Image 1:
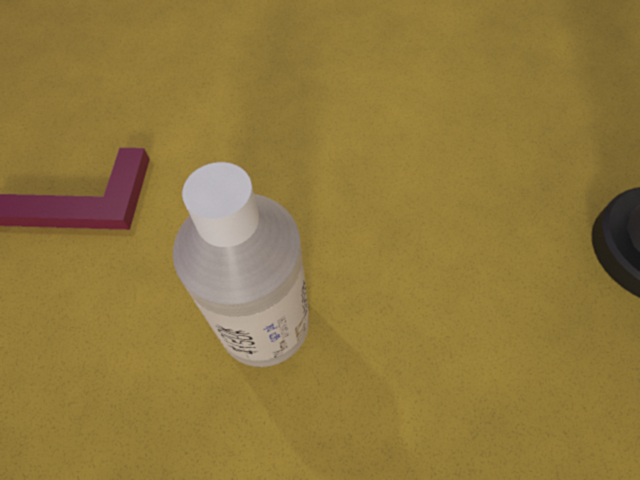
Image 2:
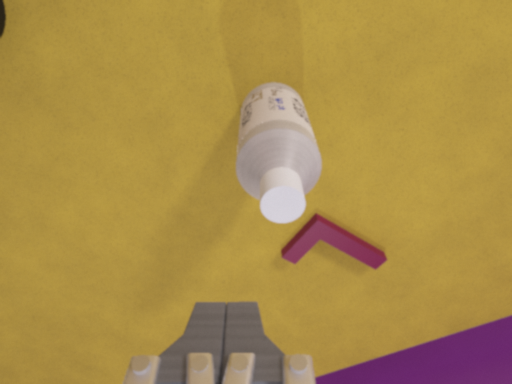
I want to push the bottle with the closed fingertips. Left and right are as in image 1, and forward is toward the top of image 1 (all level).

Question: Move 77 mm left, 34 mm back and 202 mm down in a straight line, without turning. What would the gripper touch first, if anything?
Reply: The bottle
